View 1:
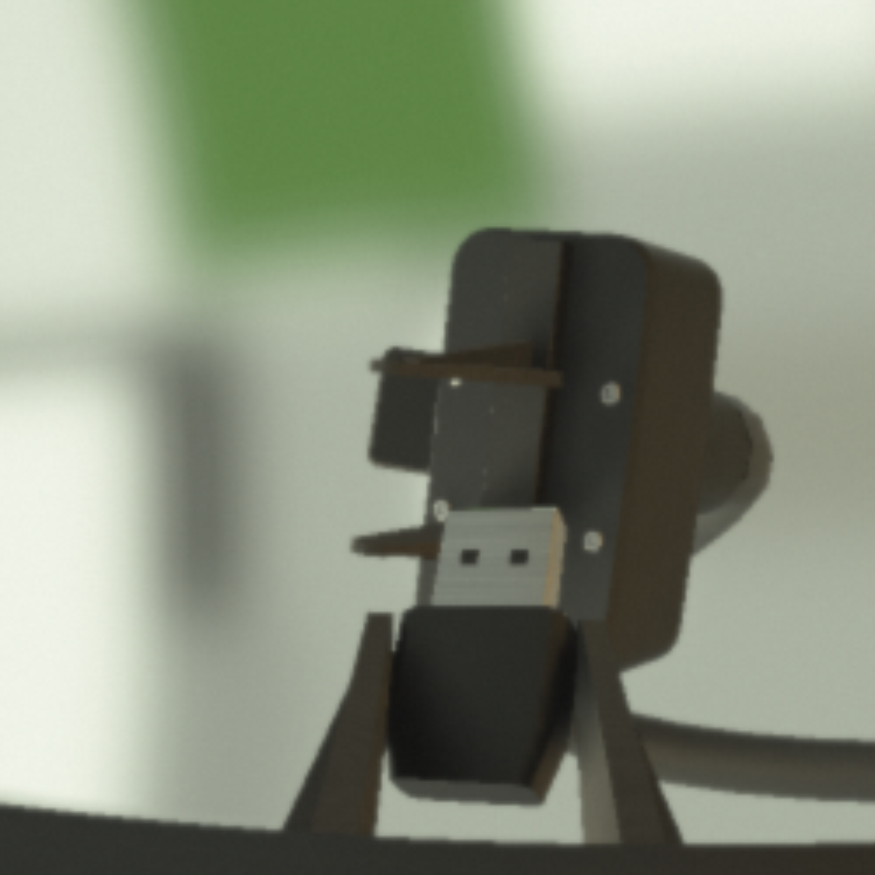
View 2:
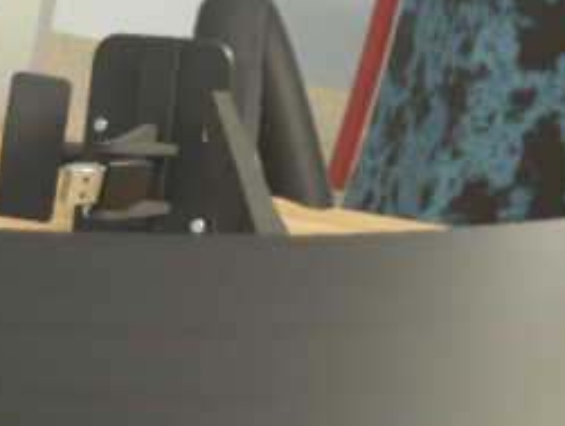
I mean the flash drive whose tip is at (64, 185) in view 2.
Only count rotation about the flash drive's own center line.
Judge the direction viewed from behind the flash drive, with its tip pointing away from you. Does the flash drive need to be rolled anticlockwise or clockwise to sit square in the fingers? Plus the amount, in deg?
clockwise, 18°

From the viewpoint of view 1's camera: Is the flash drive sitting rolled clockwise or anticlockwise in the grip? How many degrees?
anticlockwise, 18°

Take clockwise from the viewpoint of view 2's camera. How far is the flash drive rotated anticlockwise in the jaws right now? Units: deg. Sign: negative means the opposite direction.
-18
